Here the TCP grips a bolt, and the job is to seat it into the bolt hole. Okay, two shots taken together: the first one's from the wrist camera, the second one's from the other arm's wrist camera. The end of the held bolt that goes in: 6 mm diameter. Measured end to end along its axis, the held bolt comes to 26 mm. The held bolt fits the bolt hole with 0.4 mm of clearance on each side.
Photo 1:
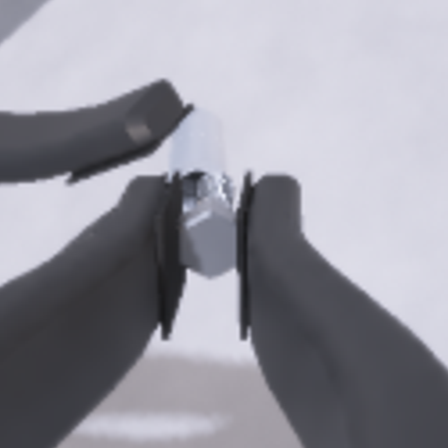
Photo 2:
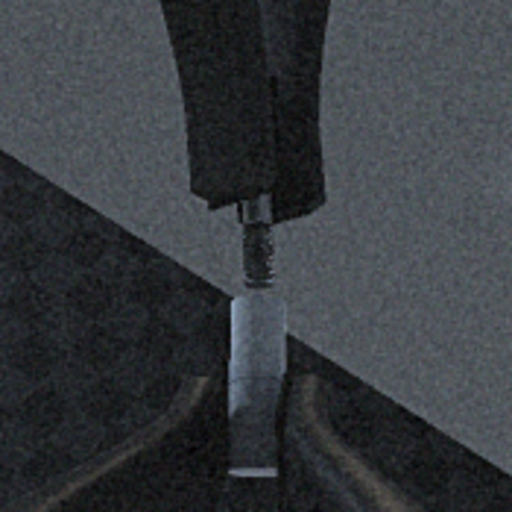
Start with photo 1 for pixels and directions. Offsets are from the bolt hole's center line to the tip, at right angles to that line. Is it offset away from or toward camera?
Toward
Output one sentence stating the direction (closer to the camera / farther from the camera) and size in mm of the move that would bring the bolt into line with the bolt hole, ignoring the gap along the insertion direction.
Move it 2 mm farther from the camera.
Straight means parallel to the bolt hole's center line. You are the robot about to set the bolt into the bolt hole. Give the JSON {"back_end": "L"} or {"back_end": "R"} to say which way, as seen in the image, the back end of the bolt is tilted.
{"back_end": "L"}
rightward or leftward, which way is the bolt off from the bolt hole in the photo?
rightward
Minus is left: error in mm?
3 mm
